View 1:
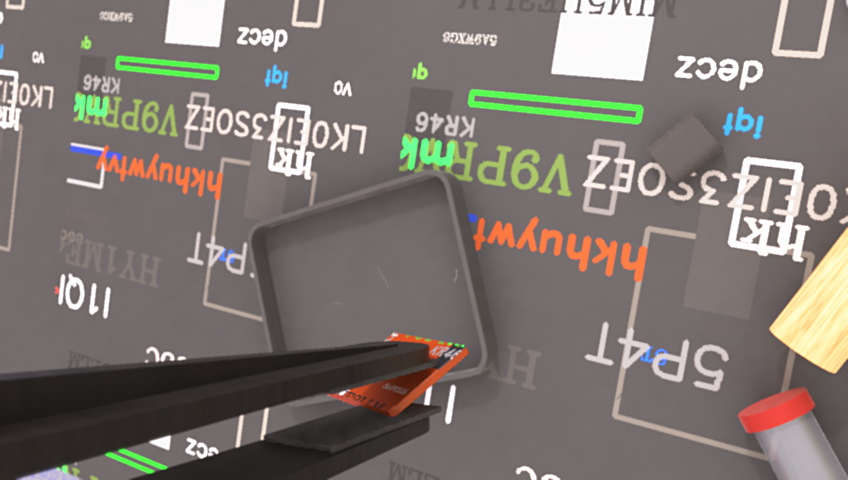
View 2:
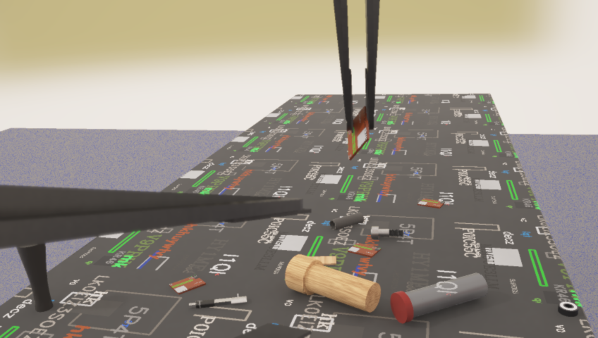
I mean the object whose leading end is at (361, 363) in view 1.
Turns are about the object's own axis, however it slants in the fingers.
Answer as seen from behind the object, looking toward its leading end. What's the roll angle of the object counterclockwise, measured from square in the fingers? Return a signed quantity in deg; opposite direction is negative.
32
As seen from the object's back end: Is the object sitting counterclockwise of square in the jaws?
yes
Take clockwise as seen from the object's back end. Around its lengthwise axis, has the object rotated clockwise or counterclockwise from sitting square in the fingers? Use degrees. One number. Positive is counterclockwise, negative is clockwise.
32
